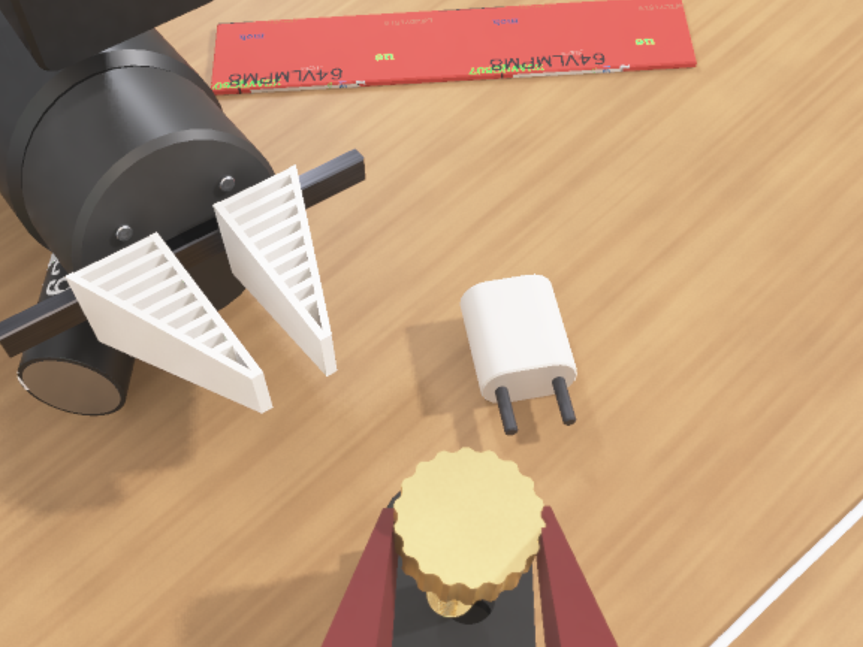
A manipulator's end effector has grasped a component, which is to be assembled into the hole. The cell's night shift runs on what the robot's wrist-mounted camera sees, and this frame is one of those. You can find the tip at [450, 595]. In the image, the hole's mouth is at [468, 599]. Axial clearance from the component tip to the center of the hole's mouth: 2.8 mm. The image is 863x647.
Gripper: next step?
Swing the component's rear end 5° left and 4° away from the camera, pivoting on its tip. Shift the component 4.4 mm right. Then guide it straight in.

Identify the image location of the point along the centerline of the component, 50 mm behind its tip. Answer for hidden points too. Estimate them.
[469, 516]

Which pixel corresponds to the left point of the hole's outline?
[442, 600]

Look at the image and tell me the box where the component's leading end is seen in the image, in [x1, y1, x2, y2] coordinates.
[427, 572, 473, 617]

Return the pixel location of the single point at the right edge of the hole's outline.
[495, 598]

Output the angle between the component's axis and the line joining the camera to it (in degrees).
18°

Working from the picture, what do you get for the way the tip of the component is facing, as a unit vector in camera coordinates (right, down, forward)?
[-0.06, 0.35, 0.93]

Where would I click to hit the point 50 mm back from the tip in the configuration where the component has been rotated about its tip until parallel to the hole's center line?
[444, 501]

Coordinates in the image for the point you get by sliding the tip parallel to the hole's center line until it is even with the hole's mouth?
[450, 599]
